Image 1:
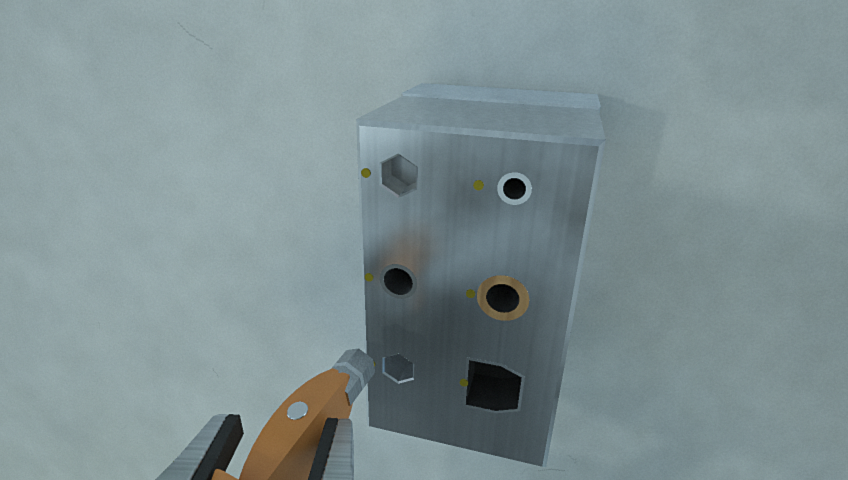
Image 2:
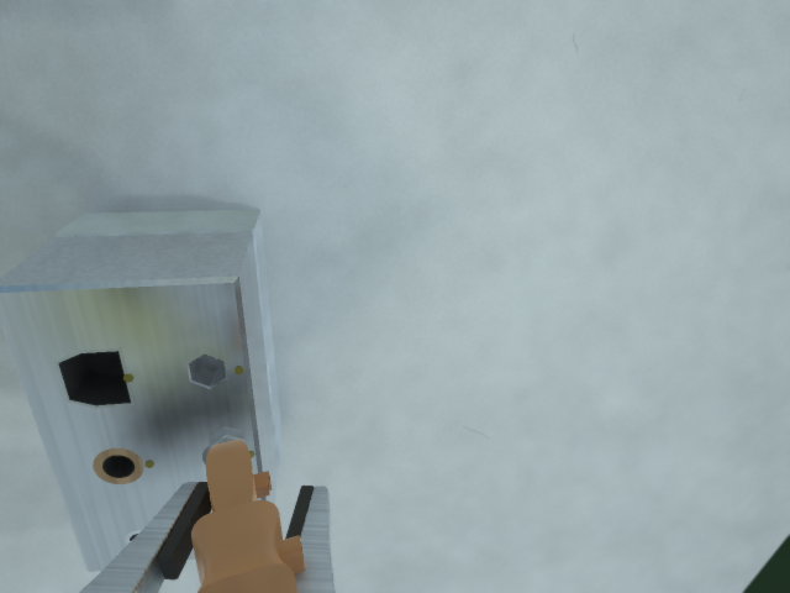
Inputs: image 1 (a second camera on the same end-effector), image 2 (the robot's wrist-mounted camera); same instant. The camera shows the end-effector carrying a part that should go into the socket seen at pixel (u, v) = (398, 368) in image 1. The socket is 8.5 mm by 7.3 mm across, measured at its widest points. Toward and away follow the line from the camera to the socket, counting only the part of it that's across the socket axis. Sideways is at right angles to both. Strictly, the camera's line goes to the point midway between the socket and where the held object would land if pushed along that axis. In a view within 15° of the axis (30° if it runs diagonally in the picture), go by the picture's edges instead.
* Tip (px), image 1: [361, 360]
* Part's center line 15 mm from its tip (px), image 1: [319, 415]
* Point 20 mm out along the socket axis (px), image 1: [368, 430]
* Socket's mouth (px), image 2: [207, 371]
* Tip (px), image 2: [227, 441]
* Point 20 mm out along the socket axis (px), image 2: [189, 430]
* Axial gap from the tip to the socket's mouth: 11.6 mm
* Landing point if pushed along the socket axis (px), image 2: [234, 408]
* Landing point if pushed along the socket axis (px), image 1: [379, 329]
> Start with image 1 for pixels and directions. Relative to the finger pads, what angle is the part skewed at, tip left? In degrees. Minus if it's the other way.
-24
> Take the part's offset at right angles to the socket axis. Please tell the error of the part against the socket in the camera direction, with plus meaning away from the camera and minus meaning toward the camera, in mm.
-7.8 mm
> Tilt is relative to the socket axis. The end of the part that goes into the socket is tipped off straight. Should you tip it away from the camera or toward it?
away
